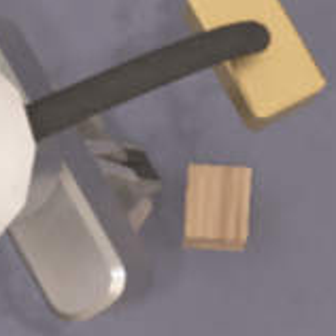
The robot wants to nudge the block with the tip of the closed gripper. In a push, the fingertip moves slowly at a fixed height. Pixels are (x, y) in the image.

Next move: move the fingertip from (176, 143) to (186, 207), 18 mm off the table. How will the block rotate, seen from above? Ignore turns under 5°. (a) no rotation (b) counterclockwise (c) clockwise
b
